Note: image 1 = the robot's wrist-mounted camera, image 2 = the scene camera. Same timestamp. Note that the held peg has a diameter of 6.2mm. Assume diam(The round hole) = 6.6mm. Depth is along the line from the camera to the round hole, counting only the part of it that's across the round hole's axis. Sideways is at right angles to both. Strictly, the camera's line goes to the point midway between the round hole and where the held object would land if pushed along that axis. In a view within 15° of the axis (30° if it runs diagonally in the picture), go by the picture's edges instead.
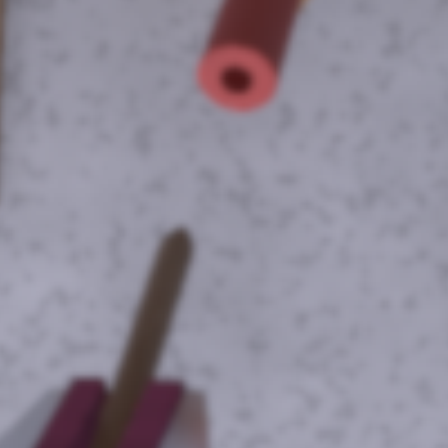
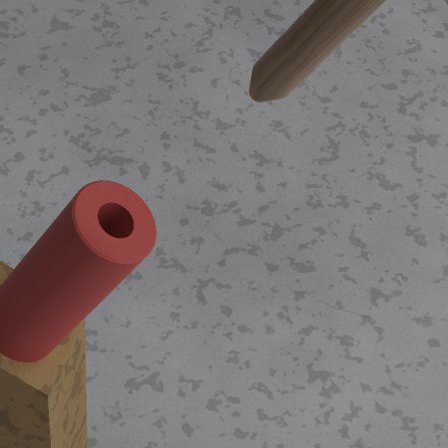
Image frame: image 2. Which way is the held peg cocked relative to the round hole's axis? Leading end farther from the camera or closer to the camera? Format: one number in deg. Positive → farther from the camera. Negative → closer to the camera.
1
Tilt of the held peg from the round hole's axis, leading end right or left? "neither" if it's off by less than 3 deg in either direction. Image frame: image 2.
neither
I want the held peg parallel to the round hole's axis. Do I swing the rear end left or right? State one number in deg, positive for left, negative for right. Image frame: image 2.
1
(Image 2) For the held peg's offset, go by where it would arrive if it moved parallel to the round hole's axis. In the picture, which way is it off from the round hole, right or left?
right
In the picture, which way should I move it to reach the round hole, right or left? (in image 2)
left
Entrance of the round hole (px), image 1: (236, 80)
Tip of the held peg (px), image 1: (182, 231)
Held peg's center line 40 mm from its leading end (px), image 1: (122, 419)
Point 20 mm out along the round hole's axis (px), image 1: (215, 148)
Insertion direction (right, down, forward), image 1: [0.02, -0.72, 0.69]
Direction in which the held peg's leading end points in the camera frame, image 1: [0.05, -0.72, 0.69]
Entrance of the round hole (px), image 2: (115, 220)
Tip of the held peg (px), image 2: (256, 94)
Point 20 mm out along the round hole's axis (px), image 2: (174, 156)
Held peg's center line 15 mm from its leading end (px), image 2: (320, 29)
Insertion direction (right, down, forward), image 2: [-0.42, 0.39, 0.82]
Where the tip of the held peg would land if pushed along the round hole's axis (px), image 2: (127, 231)
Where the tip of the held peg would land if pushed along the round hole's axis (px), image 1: (227, 87)
